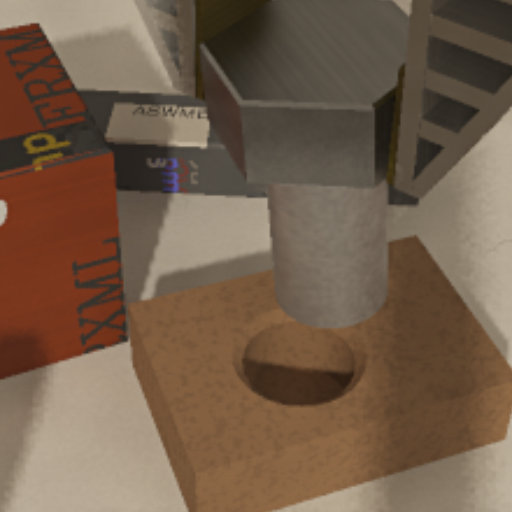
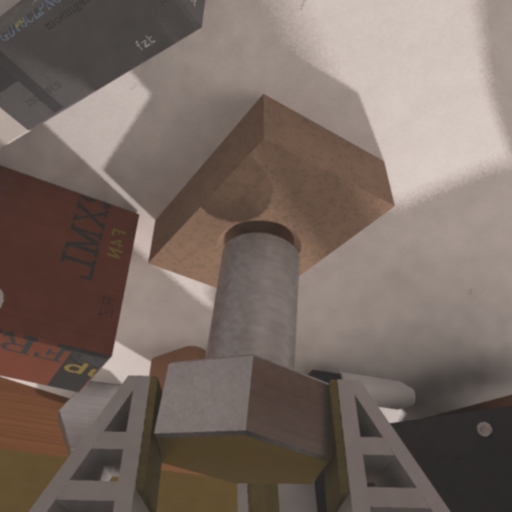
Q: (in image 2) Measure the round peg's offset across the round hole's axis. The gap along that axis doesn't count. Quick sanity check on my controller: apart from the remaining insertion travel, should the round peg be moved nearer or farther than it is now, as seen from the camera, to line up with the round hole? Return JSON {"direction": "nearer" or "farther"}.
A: {"direction": "farther"}

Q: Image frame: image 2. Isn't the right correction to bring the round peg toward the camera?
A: No

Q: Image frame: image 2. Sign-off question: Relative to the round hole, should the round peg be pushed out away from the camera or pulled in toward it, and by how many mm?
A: Out away from the camera, 7.3 mm

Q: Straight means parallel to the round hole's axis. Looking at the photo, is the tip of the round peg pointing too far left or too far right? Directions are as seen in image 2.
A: It's pointing too far right.

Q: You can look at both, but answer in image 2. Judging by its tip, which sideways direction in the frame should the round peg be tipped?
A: Left

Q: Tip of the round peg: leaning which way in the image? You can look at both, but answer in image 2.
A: Right
